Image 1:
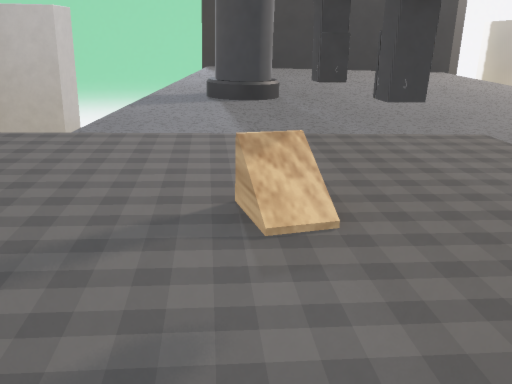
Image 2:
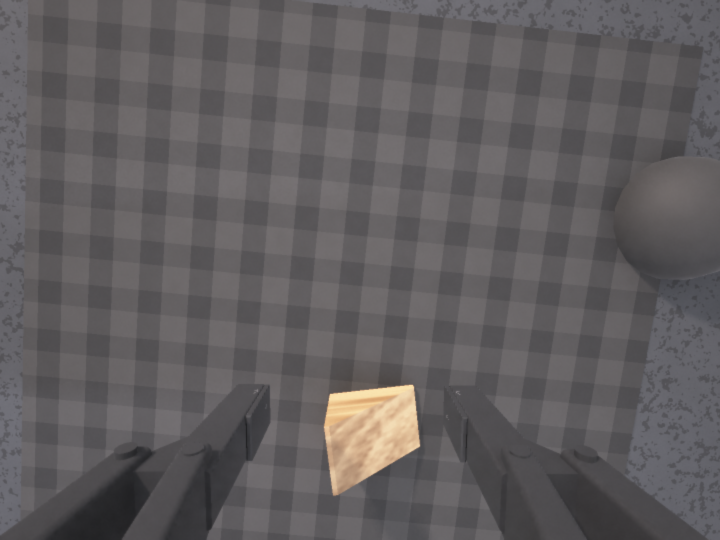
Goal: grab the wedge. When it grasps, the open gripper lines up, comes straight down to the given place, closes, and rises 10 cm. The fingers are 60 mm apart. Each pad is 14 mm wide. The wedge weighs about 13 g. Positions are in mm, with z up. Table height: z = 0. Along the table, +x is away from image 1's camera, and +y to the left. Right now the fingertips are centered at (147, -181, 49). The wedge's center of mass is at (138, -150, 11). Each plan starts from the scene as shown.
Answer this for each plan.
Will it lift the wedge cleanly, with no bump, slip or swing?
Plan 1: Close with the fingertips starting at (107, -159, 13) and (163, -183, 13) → No
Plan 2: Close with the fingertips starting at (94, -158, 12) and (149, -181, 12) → No
